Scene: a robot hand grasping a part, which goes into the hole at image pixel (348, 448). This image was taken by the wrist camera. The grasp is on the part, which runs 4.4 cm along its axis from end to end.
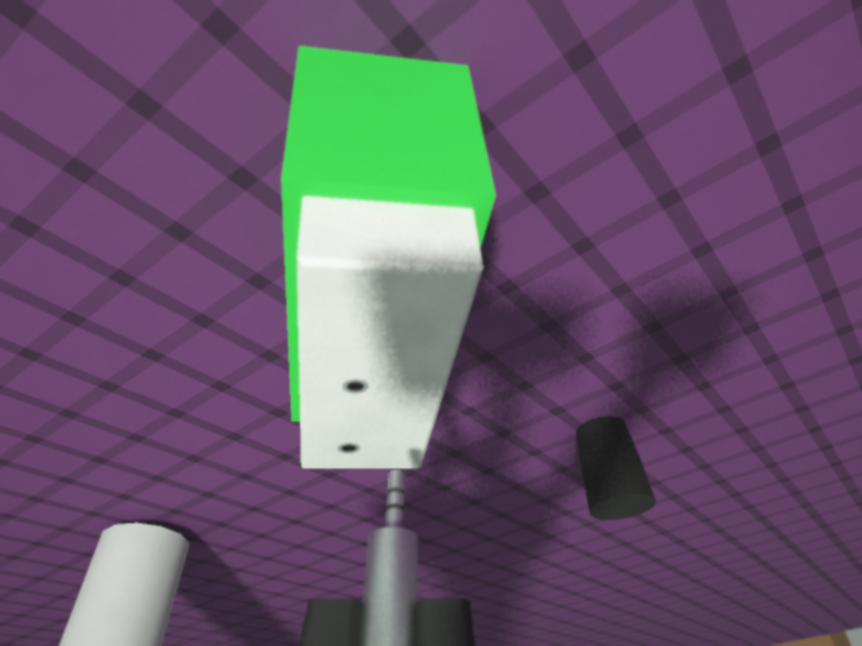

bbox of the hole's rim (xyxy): [341, 444, 356, 451]
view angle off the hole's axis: 63°

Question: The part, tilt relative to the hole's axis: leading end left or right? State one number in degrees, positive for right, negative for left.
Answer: 5

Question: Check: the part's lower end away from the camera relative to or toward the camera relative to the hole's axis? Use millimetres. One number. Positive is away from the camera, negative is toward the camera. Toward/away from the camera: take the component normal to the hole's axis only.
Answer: -20
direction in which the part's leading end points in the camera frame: [0.00, -0.74, 0.68]

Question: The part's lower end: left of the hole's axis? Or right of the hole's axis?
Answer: right

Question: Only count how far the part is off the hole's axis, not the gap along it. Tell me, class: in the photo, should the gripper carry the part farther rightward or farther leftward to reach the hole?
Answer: It should carry it farther leftward.
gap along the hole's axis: 17 mm
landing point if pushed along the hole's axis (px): (394, 405)

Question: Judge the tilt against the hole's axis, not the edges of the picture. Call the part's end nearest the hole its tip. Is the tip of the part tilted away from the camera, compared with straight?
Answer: Yes
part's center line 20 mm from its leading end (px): (391, 568)
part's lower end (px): (396, 472)
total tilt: 6°
